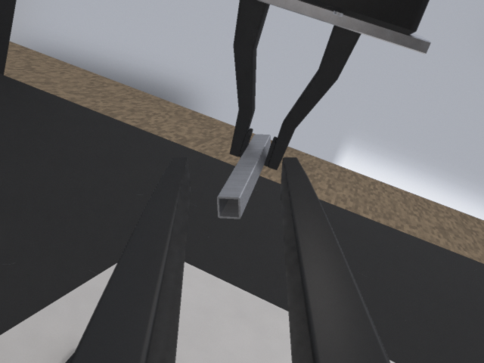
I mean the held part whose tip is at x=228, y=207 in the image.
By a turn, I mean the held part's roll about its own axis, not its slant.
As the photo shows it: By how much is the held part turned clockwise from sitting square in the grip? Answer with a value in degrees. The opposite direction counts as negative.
-18
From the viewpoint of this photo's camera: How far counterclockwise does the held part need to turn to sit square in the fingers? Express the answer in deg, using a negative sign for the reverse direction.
-18
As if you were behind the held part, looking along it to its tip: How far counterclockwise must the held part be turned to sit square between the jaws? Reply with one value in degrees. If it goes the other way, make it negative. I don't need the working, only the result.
18
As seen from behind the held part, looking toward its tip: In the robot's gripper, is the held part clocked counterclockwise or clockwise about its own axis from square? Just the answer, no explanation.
Clockwise
